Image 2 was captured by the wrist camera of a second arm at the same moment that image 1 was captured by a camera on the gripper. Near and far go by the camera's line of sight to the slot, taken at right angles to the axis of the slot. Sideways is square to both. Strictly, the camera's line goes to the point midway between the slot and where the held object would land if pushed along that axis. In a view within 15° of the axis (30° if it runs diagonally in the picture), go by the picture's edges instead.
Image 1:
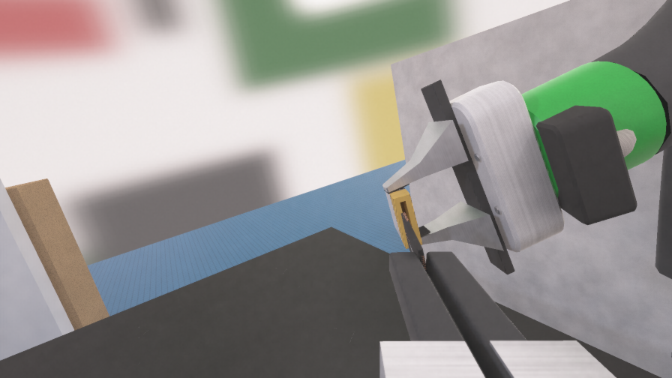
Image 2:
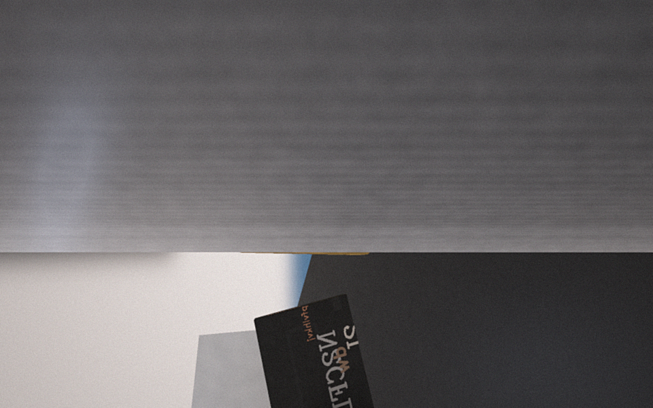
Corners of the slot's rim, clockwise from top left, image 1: [399, 202], [405, 200], [415, 241], [410, 242]
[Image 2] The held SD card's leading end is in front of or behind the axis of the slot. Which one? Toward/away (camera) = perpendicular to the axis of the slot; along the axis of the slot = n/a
Behind
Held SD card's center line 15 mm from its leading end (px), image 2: [314, 366]
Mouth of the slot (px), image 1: [408, 222]
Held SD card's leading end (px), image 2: [301, 305]
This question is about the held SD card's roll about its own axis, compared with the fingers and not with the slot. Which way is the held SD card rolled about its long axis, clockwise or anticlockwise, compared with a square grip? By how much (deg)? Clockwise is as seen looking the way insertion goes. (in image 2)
15° anticlockwise
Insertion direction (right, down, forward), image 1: [0.03, -0.21, 0.98]
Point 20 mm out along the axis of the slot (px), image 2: [300, 337]
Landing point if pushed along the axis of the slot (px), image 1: [402, 223]
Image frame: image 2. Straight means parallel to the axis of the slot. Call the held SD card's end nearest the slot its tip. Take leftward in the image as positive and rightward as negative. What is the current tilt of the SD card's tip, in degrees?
15°
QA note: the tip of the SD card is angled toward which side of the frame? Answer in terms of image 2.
Left
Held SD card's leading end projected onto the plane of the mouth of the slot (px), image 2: [302, 253]
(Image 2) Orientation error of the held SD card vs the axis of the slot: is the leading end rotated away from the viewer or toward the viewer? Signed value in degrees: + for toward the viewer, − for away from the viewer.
1
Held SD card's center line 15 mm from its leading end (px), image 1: [414, 247]
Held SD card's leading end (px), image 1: [407, 231]
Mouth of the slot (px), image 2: [302, 253]
